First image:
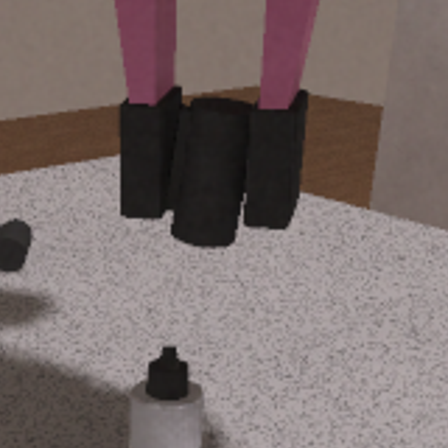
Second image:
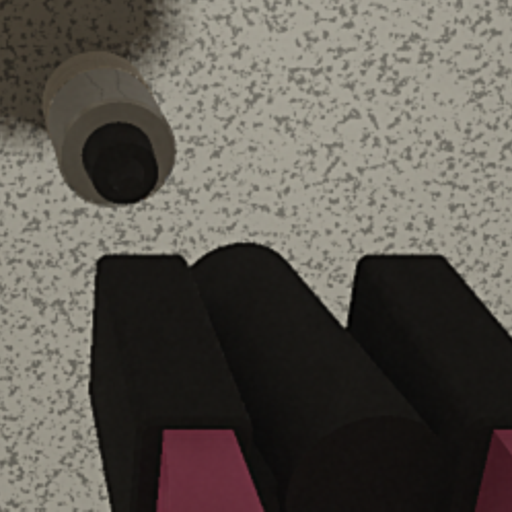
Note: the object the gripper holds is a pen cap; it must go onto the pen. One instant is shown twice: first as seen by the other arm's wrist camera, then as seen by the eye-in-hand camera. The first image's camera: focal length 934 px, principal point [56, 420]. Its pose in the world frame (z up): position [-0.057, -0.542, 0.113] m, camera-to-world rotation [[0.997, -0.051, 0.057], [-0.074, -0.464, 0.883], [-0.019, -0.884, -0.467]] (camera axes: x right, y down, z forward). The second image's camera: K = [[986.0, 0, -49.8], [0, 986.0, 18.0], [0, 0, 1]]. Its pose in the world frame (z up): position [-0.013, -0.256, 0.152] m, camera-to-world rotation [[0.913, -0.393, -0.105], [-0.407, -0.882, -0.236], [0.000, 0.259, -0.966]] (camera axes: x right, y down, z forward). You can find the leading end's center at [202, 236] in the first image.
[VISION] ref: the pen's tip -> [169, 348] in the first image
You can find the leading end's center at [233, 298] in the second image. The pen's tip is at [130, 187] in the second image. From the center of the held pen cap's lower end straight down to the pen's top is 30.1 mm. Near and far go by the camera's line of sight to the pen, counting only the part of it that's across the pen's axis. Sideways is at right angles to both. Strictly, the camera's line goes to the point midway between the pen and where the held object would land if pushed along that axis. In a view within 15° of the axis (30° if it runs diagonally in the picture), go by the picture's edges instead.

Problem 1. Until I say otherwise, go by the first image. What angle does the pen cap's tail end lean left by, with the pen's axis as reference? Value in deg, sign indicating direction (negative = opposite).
-6.5
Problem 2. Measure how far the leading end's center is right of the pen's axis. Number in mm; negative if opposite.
7
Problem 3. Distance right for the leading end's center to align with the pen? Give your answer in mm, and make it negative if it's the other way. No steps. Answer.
-7
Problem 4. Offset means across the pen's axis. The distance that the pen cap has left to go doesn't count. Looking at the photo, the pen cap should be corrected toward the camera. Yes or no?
No
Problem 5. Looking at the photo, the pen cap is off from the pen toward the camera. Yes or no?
Yes
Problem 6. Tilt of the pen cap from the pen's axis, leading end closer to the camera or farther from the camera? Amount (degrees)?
3.4° farther
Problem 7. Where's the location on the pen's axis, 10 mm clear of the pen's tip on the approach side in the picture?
[170, 311]
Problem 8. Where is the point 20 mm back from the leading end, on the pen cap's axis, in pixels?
[217, 153]
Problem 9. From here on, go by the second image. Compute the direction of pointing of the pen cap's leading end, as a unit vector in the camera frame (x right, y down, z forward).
[-0.12, -0.29, 0.95]
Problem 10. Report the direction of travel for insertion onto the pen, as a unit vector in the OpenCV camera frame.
[0.00, -0.26, 0.97]
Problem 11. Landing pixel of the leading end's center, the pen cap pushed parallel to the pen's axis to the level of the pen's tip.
[177, 191]
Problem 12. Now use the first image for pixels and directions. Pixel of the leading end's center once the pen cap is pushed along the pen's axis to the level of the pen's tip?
[196, 352]
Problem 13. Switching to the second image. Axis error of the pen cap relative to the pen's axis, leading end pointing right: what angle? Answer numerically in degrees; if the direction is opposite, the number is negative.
-5.5
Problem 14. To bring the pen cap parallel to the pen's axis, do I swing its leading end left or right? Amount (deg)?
5.5° right
